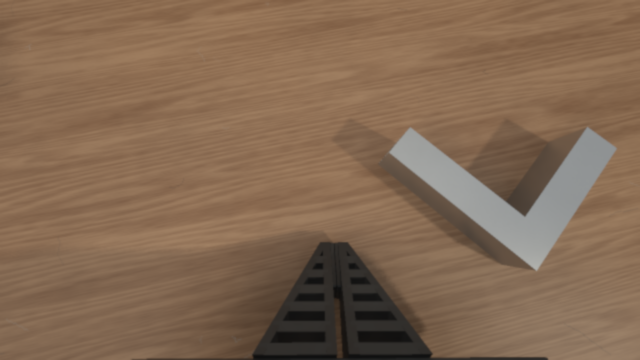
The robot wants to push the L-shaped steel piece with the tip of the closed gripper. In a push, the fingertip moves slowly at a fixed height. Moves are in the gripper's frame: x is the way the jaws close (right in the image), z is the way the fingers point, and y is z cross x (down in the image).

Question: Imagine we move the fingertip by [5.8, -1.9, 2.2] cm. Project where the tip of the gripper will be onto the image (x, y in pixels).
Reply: [449, 189]

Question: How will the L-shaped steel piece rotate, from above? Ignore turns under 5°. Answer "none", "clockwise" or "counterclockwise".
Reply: clockwise

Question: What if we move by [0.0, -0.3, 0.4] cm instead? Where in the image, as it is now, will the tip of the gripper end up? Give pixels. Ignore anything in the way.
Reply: [333, 238]

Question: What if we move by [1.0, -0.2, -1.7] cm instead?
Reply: [360, 278]

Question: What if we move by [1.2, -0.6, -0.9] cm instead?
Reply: [361, 256]
